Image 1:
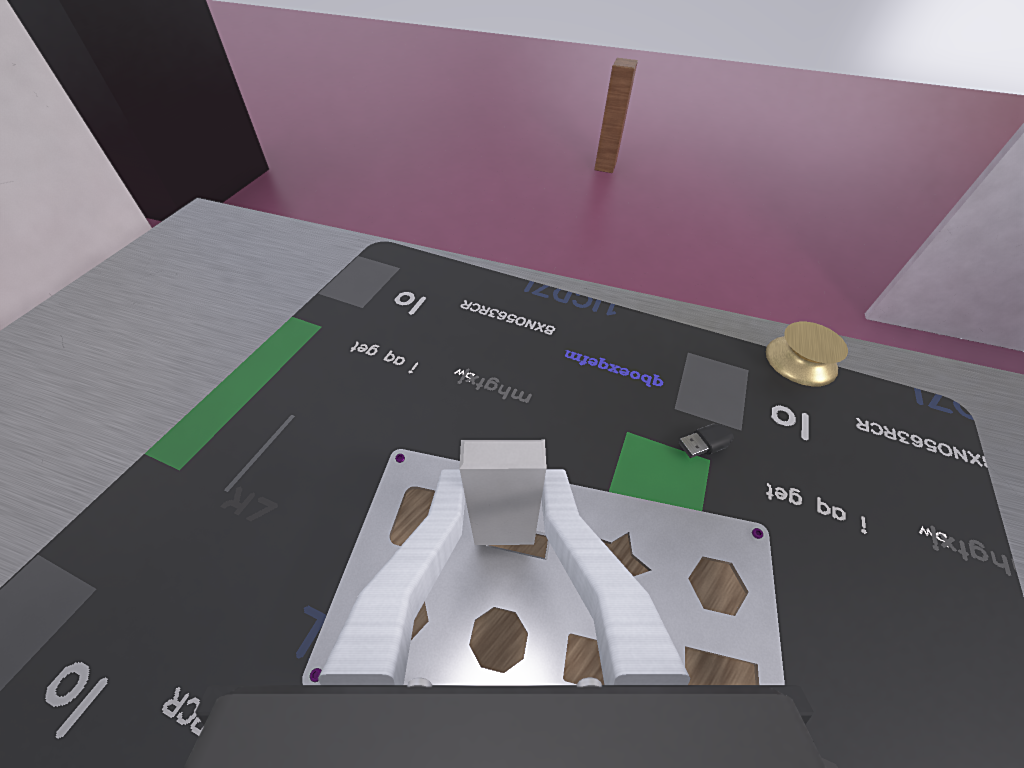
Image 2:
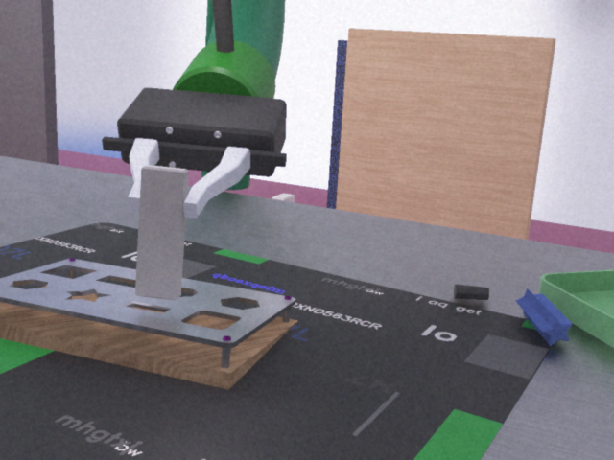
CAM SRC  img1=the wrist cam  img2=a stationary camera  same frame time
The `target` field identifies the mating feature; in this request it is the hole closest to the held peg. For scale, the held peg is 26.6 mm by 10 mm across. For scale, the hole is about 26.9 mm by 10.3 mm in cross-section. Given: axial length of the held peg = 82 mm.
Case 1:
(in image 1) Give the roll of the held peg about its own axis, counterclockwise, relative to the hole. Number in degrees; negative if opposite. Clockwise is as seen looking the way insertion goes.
13

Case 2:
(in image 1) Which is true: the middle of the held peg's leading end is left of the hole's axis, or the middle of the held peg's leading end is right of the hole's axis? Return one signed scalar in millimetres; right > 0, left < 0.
-7
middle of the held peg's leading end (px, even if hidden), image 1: (504, 534)
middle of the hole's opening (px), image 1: (518, 540)
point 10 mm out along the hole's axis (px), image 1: (519, 533)
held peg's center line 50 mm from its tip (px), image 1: (503, 492)
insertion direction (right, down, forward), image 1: [0.00, 0.57, 0.82]
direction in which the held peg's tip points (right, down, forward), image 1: [0.01, 0.57, 0.82]
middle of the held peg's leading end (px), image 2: (158, 296)
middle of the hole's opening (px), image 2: (147, 307)
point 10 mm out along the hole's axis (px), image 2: (147, 291)
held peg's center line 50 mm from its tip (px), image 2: (162, 218)
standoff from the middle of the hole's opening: 8 mm
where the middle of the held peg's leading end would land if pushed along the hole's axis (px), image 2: (157, 308)
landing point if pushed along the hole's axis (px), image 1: (504, 539)

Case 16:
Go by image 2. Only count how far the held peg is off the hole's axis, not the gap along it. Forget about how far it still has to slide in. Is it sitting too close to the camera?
Yes

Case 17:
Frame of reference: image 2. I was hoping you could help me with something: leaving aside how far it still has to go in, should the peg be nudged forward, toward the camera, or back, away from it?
back
